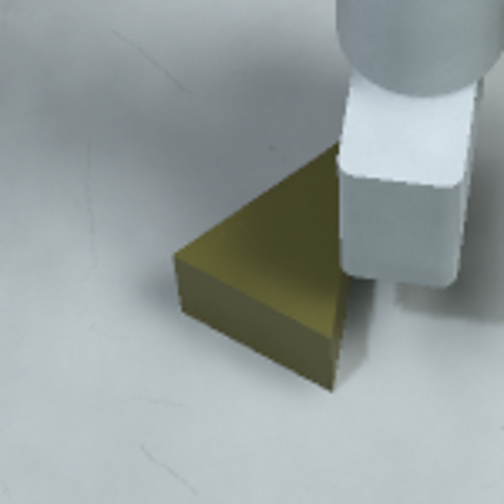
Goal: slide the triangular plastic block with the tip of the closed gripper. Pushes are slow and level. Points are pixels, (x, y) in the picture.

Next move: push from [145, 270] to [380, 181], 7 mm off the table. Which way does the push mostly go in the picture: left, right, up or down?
right

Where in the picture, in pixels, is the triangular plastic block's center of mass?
[292, 266]

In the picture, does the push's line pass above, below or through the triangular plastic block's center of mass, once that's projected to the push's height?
Above it

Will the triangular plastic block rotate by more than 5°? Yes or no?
Yes
